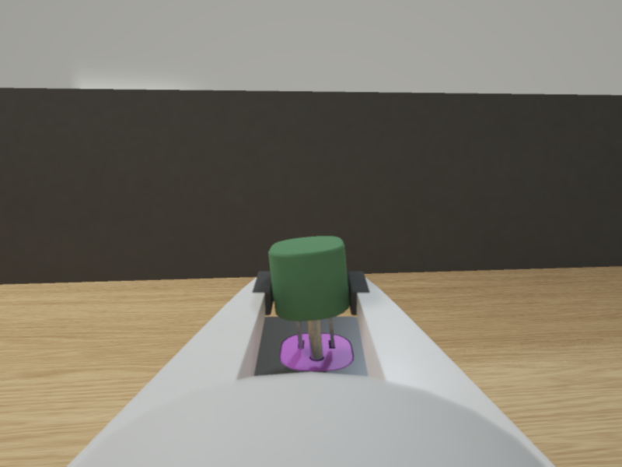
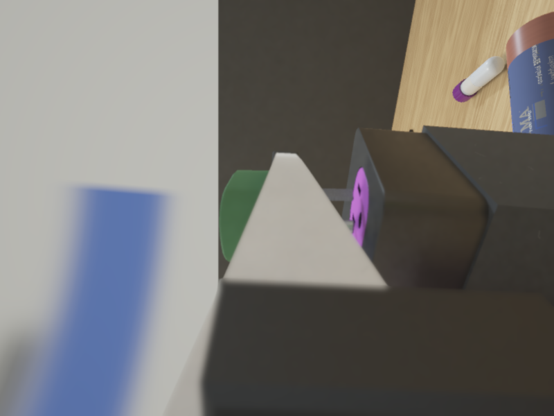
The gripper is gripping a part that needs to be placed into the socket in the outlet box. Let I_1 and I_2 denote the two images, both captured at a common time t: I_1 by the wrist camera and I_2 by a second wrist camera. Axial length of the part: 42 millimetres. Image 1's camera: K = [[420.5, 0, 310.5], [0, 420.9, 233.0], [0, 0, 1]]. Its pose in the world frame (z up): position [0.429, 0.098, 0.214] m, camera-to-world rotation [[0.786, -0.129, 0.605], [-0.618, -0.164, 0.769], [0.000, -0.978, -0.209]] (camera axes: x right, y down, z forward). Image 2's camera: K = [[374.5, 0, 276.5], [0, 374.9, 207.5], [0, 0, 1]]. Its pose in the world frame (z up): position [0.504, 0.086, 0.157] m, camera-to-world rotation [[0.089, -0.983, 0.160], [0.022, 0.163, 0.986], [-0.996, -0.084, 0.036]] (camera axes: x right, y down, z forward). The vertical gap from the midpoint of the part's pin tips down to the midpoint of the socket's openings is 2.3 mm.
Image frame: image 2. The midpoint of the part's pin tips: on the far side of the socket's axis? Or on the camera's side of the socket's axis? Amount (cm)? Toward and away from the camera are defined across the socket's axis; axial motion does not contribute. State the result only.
0.44 cm to the camera's side

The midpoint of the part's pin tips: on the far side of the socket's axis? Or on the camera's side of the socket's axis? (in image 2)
camera's side

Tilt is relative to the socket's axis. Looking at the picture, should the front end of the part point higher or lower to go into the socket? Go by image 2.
lower

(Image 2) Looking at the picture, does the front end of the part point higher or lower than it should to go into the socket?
higher

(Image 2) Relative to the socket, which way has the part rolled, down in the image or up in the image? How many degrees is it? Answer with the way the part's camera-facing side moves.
0°

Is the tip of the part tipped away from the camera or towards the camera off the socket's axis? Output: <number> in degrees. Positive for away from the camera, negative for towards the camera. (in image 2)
-6
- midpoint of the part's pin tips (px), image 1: (317, 351)
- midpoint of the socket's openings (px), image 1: (316, 350)
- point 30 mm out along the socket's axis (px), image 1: (316, 278)
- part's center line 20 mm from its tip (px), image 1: (312, 301)
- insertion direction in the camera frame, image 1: [0.00, 0.98, 0.21]
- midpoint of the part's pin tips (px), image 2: (352, 218)
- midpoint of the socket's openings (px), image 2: (357, 211)
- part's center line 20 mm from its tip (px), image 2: (294, 216)
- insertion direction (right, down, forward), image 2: [1.00, 0.08, -0.04]
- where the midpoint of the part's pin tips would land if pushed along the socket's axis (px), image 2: (359, 218)
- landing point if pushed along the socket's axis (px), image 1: (316, 356)

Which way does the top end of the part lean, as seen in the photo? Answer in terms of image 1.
Left

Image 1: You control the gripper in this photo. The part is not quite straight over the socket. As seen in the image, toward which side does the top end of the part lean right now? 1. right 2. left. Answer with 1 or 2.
2

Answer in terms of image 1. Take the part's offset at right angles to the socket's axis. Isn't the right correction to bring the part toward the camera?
No

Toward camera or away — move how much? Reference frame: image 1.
5.0 mm away from the camera.
